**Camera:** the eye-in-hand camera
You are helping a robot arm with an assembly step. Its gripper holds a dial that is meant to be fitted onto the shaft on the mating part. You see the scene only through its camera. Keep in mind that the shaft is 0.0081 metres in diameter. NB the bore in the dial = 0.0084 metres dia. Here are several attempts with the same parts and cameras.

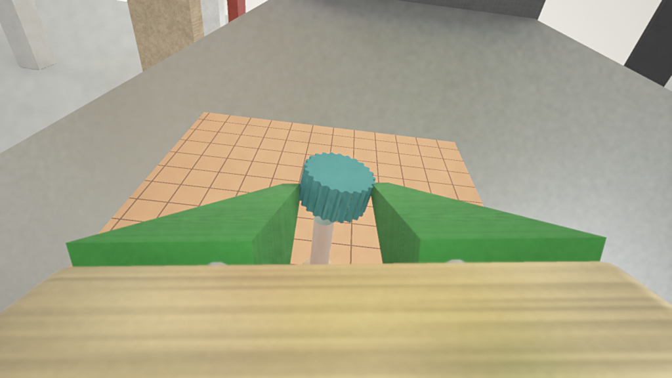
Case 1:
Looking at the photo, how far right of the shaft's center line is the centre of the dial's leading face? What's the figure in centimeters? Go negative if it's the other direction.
0.2

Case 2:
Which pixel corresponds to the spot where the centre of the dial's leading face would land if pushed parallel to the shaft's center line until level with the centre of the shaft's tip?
(329, 218)

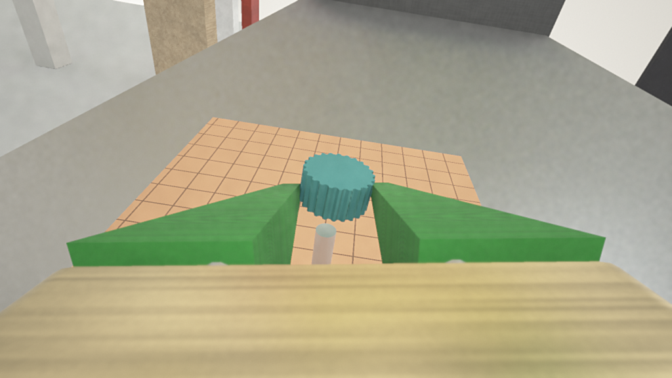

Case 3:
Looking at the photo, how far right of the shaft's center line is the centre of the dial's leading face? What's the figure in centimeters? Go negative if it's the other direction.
0.1

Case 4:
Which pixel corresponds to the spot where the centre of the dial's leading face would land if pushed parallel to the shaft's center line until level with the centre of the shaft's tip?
(329, 226)

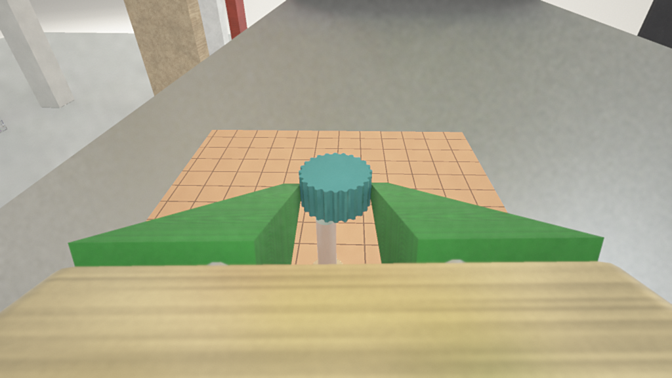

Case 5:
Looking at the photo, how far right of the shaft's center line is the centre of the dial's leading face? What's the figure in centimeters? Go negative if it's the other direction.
0.4

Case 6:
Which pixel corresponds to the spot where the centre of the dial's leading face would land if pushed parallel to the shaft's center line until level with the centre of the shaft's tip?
(335, 221)
